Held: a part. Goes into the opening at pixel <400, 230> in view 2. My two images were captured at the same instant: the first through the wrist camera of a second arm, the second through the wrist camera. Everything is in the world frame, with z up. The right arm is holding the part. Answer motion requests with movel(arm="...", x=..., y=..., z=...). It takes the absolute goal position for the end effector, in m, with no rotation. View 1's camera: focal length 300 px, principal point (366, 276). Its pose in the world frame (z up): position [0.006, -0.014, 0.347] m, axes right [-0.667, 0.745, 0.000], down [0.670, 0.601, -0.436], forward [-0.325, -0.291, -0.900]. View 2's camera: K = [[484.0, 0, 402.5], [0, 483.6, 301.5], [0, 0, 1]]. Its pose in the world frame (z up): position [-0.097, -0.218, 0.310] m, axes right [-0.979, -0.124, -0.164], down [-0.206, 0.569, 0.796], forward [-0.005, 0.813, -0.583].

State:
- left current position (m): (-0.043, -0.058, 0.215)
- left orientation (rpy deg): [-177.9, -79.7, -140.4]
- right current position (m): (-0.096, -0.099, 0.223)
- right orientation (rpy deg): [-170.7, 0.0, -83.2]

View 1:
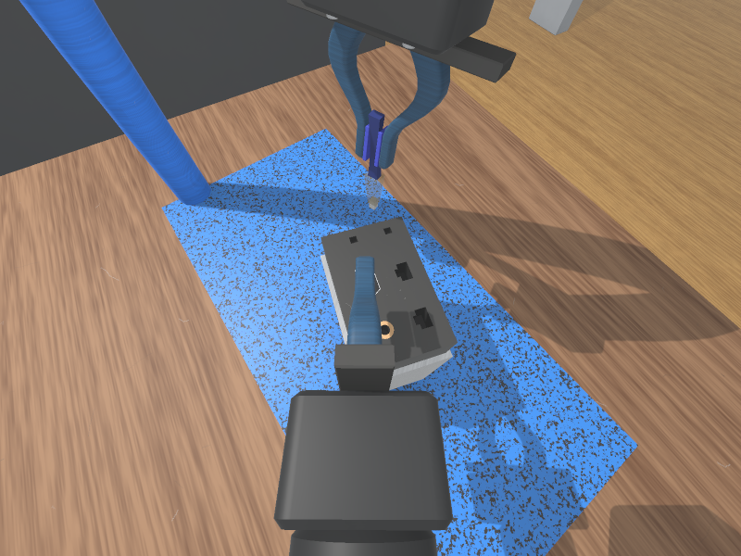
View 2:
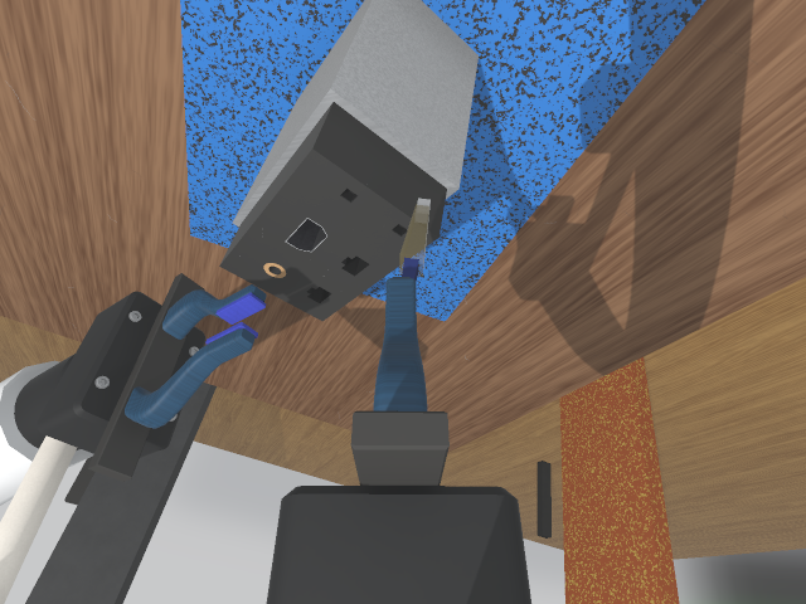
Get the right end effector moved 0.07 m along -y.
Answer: movel(arm="right", x=-0.096, y=-0.169, z=0.223)
